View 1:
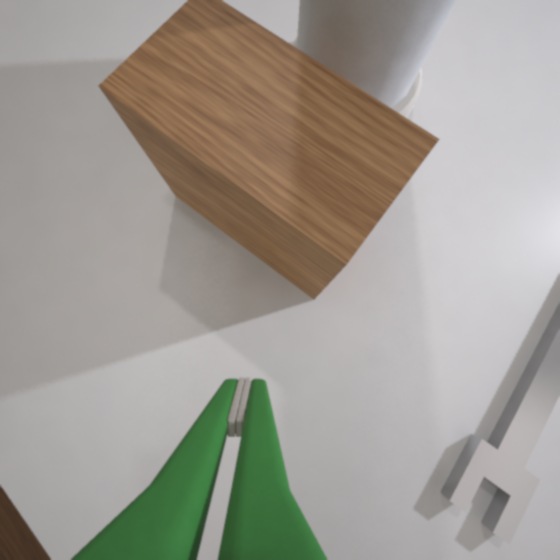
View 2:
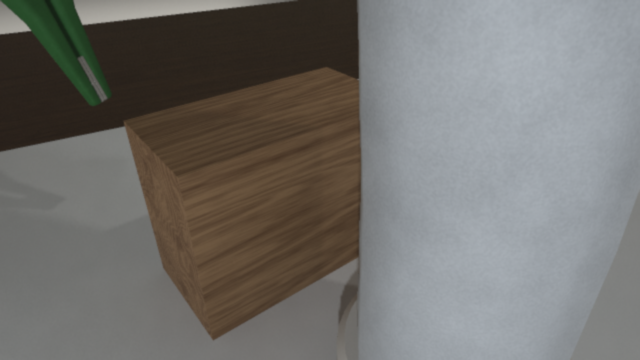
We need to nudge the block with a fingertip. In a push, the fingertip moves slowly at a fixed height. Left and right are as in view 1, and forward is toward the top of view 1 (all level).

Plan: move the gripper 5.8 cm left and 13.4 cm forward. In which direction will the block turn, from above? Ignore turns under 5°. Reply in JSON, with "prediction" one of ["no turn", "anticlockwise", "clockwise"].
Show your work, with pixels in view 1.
The push goes from (245, 384) to (112, 43).
In view 1, it goes mostly up.
The center of mass is at (269, 175). Projected to the push's height, it's at (267, 127).
The push's line passes left of the center of mass.
Pushing up, left of the center of mass, turns it clockwise.
Answer: {"prediction": "clockwise"}

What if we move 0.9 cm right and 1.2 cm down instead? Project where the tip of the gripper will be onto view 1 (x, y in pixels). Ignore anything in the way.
(272, 379)

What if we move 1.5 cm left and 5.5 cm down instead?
(226, 368)

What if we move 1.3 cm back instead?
(244, 428)

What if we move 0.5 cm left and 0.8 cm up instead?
(225, 387)

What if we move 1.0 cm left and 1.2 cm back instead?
(211, 424)

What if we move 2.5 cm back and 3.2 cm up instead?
(226, 536)

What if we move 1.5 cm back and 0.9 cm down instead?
(247, 424)
